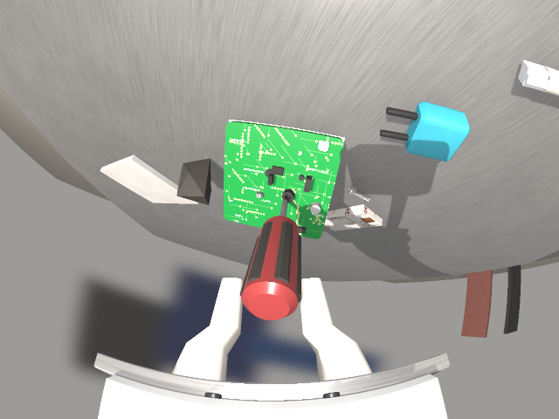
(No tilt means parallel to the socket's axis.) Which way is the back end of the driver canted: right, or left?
It's canted right.
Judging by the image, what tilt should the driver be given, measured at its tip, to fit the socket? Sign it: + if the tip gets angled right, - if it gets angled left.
5°
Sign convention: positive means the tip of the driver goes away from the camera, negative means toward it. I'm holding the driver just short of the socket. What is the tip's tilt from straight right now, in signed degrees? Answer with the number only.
5
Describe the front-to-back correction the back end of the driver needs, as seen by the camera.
Leaning away from the camera
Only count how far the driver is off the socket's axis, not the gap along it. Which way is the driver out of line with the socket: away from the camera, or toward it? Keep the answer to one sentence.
It is out of line away from the camera.
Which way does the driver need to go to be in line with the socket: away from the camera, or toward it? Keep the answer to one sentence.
It needs to go toward the camera.
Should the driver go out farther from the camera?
No
